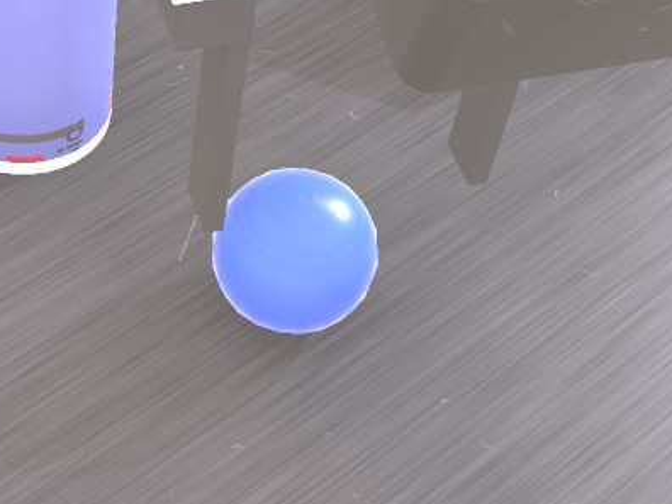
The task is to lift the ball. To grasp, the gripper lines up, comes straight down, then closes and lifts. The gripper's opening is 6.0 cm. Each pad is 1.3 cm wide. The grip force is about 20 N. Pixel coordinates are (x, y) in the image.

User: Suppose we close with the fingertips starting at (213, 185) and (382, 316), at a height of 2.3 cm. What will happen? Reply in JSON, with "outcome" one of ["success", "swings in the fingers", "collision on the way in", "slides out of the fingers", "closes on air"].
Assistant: {"outcome": "success"}
